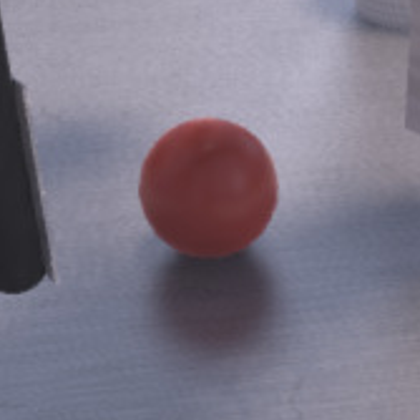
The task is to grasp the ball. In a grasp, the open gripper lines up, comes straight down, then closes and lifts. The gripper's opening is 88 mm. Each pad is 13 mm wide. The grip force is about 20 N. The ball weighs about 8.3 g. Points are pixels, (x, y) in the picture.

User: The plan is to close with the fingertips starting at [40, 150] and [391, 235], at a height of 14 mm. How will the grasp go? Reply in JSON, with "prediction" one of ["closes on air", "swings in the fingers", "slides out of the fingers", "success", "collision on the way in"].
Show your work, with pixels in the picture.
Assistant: Way in: clear.
The fingers overlap it by 16 mm from their tips.
Width at the pads: 29 mm
Once gripped, the pads press on it head-on.
Weight: about 8.3 g
Center of mass: [208, 188], 1 mm horizontally from the middle of where it's gripped
The pads can hold that.
Answer: {"prediction": "success"}
